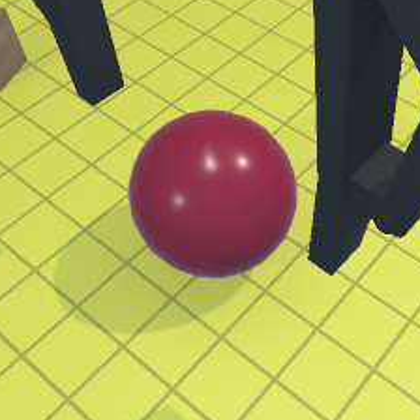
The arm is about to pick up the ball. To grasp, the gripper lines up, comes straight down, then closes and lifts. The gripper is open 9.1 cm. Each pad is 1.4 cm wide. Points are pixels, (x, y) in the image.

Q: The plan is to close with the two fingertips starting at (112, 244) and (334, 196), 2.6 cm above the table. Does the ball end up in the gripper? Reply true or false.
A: true
